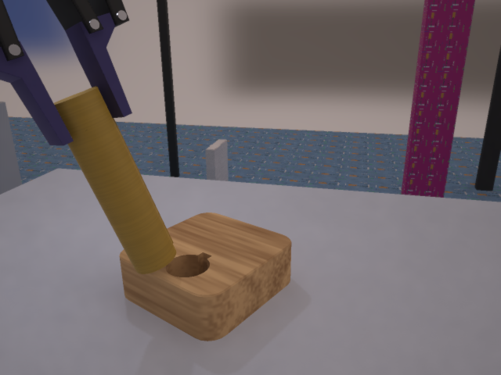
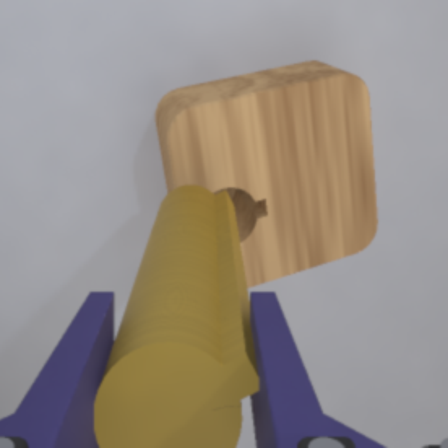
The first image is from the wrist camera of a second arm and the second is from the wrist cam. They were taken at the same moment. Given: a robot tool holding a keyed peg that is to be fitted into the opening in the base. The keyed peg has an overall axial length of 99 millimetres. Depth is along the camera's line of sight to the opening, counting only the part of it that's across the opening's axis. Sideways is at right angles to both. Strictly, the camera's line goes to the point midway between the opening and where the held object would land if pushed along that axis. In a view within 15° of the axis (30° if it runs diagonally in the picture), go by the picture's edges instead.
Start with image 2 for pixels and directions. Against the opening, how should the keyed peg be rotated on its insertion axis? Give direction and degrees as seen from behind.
Clockwise 18.6°

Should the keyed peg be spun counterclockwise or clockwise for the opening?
Clockwise

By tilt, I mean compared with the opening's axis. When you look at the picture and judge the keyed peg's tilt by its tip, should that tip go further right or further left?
The tip should go further left.

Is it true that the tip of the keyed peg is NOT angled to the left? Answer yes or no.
yes

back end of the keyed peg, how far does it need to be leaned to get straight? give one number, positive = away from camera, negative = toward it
+16.3°

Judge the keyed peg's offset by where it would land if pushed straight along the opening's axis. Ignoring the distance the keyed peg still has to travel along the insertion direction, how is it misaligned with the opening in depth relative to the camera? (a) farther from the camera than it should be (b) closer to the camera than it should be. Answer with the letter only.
b

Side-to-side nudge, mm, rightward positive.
12.2 mm
